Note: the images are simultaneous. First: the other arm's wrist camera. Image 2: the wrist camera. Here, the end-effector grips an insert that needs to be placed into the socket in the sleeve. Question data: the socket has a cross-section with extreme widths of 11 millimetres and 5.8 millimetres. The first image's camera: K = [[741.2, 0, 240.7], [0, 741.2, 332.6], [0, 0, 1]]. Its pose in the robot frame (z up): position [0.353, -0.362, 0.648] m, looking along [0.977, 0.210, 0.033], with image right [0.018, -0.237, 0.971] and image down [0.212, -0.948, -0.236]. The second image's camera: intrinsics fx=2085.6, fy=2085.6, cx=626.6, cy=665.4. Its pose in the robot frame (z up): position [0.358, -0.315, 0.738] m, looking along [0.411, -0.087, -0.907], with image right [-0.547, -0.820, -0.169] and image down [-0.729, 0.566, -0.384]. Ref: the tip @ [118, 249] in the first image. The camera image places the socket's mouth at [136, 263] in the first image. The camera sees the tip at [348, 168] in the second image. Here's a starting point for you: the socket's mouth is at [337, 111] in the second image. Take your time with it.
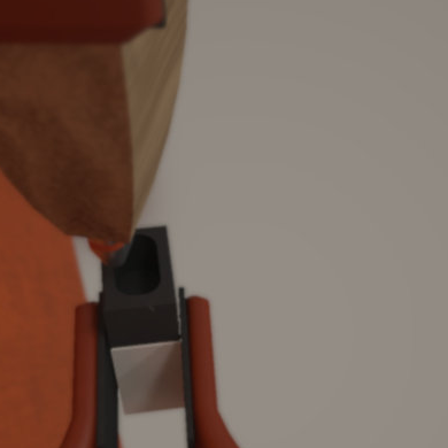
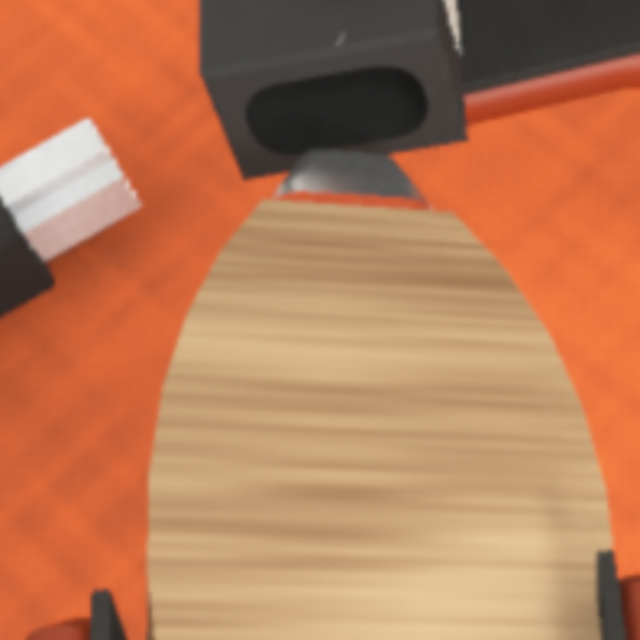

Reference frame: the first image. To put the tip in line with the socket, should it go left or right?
Right
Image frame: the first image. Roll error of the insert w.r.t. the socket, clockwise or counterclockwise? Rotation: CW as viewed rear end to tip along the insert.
Clockwise
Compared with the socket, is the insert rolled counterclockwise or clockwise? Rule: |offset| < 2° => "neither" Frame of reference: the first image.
Clockwise
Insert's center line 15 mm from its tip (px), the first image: [101, 151]
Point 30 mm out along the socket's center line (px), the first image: [105, 45]
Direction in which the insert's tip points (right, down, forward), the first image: [-0.01, 0.64, 0.77]
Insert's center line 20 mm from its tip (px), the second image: [361, 429]
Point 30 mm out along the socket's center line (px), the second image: [355, 514]
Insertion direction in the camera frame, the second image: [-0.10, -0.85, 0.52]
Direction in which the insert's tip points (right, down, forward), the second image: [-0.10, -0.85, 0.52]
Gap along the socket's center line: 0.0029 m
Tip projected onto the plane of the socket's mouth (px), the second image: [347, 134]
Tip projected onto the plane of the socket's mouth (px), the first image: [120, 266]
